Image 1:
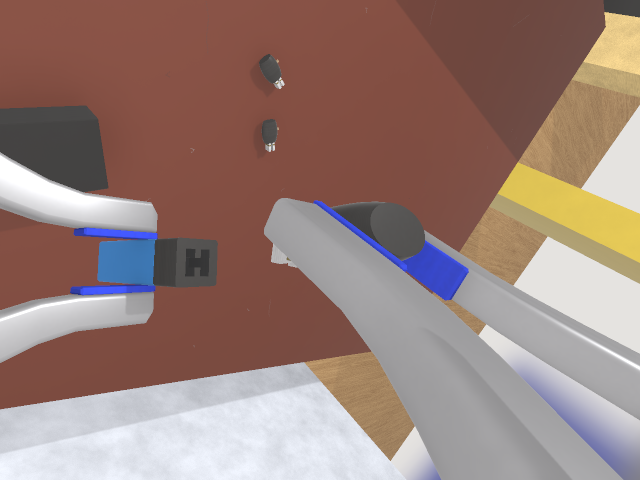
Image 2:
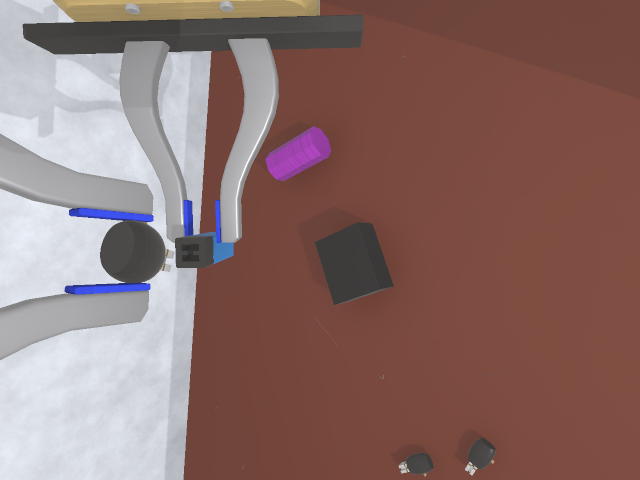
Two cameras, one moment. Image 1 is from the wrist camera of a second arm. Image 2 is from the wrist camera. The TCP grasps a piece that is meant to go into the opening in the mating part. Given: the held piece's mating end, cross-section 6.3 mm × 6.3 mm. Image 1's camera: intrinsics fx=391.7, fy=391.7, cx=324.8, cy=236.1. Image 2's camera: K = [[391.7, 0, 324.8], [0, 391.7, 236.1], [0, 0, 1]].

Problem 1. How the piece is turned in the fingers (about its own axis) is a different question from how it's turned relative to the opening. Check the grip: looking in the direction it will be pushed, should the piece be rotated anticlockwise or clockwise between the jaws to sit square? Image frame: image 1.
It should be rotated anticlockwise between the jaws.
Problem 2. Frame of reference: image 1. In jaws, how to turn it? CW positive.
-9°
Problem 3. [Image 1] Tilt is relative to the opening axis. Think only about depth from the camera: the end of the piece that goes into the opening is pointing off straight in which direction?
Away from the camera
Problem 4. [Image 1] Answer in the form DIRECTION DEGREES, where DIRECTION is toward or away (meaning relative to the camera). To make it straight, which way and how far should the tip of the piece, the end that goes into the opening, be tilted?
toward 13
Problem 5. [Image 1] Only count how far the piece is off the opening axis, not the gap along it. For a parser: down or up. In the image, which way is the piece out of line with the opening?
up
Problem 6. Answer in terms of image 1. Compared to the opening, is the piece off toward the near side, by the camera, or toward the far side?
Toward the near side, 0.9 mm.
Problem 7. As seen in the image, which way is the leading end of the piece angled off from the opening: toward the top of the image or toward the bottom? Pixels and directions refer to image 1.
bottom
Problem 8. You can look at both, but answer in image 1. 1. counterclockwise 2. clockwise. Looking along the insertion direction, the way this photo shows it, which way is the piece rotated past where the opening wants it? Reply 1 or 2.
2
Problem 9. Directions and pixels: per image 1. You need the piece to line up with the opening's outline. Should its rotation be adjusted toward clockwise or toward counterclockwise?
It should be adjusted toward counterclockwise.
